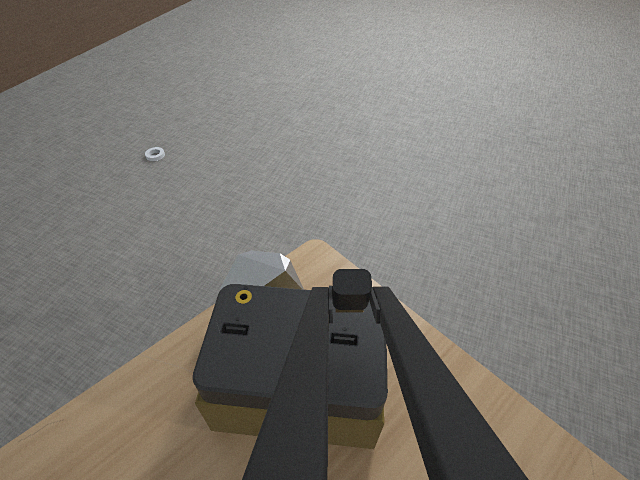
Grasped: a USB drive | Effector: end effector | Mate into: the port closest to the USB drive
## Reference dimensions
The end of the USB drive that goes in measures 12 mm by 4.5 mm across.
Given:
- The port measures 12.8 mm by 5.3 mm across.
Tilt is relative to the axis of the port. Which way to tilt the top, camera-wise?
Away from the camera.
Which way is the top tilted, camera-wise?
Toward the camera.
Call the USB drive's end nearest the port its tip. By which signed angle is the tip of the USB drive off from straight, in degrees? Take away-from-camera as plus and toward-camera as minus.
+14°
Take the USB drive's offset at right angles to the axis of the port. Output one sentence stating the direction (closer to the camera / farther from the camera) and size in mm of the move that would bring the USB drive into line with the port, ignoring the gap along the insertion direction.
Move it 2.3 mm closer to the camera.
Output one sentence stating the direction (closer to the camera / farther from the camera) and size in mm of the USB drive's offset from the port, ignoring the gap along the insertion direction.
The USB drive is 2.3 mm farther from the camera.
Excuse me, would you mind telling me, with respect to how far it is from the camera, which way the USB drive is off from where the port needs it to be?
Too far from the camera
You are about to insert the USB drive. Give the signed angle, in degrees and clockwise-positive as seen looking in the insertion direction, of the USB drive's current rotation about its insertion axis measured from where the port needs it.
-5°
